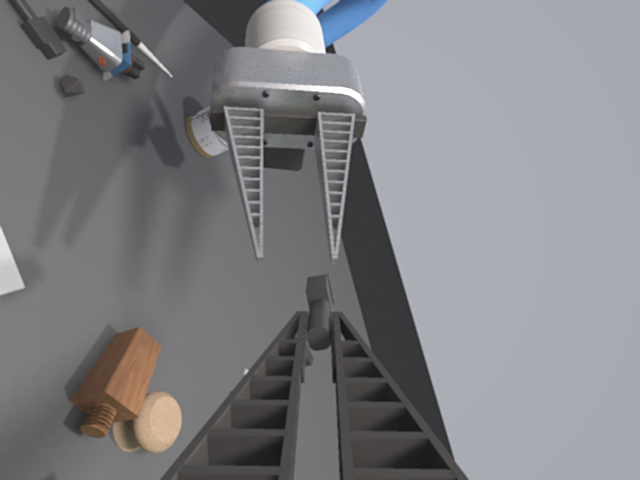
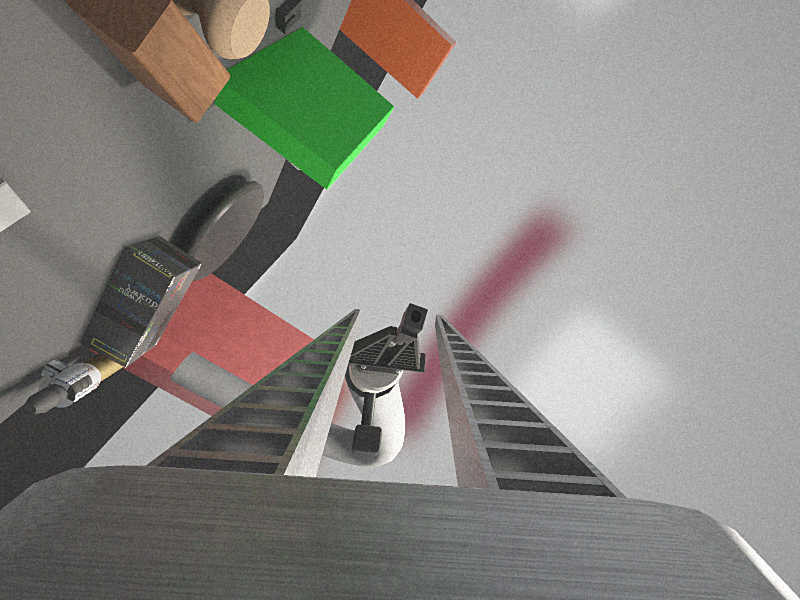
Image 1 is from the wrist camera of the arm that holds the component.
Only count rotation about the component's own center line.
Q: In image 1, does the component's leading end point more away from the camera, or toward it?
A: away
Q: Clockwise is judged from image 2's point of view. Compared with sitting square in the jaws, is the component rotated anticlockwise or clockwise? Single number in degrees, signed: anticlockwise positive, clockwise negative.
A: -11
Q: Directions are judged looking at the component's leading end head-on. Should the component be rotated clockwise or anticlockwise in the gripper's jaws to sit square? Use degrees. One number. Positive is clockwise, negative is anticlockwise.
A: -11
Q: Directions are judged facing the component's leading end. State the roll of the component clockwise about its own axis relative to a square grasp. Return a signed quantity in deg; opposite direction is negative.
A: 11
